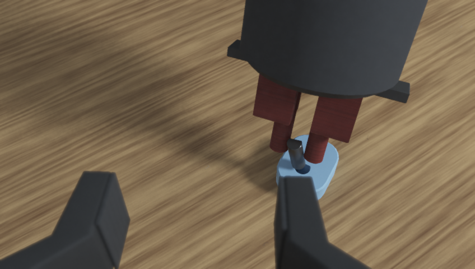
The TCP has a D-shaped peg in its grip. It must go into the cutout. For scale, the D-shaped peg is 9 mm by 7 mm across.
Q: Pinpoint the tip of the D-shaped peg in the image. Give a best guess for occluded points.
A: x=298, y=163

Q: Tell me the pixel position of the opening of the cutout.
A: x=302, y=167

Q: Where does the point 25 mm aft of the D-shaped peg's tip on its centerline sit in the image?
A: x=294, y=145

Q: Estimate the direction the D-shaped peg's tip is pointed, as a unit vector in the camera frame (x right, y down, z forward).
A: [0.20, 0.48, 0.86]

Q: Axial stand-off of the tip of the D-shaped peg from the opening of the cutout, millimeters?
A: 3.2 mm

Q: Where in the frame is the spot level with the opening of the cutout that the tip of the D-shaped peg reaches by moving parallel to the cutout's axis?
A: x=298, y=165

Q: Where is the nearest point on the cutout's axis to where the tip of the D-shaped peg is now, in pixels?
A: x=303, y=164

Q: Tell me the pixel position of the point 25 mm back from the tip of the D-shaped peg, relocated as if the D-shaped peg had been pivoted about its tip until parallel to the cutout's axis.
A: x=301, y=142

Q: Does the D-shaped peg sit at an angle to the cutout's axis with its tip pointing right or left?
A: Right

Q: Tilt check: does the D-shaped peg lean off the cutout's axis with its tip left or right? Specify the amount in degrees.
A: Right, 9°

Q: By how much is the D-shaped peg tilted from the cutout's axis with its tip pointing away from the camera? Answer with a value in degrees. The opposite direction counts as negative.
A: 7

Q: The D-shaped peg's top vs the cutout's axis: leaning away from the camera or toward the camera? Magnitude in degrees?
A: Toward, 7°

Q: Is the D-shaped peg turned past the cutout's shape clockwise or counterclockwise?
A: counterclockwise

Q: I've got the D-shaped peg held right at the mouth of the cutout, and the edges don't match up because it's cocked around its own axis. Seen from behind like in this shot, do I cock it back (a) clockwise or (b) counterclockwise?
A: a
